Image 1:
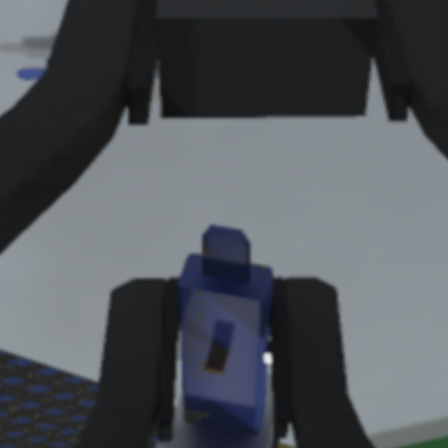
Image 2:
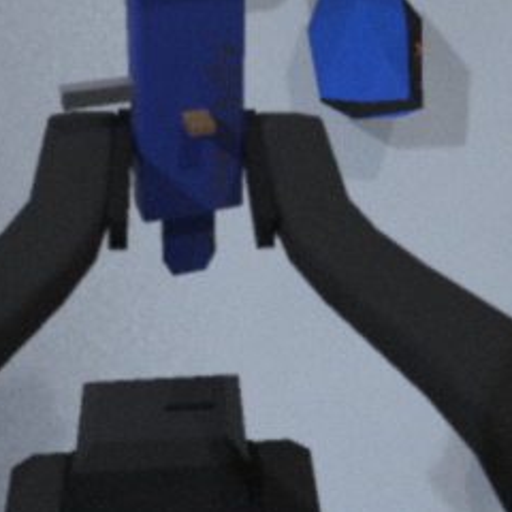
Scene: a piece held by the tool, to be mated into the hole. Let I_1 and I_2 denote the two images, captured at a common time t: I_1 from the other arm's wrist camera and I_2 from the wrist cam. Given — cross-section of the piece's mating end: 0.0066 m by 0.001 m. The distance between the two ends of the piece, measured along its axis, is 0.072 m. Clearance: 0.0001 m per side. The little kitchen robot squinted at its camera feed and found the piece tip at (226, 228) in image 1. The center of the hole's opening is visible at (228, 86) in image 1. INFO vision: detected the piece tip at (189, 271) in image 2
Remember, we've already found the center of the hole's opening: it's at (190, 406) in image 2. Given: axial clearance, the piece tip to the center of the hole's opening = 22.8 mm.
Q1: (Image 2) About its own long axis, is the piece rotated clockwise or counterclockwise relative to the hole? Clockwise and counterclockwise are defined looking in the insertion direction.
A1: counterclockwise

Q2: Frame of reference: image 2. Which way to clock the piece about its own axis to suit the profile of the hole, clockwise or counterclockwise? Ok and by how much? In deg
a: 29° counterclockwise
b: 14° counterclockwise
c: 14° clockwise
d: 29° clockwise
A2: c

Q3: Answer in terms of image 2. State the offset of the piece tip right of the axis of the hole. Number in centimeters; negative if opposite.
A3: 0.0

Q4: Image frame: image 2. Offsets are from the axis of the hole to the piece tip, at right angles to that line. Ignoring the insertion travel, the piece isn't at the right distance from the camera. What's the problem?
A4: It's too close to the camera.

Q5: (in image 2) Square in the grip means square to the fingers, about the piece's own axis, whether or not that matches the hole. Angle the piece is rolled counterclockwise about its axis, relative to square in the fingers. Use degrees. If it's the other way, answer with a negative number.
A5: 14
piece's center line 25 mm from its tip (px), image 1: (225, 343)
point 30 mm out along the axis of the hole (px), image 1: (226, 253)
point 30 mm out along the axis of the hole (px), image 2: (187, 212)
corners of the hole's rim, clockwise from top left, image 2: (165, 404), (216, 401), (216, 409), (165, 412)
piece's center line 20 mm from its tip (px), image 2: (187, 121)
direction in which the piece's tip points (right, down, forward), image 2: [-0.01, 0.92, 0.39]
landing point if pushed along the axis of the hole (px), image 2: (191, 416)
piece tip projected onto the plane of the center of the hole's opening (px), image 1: (227, 96)
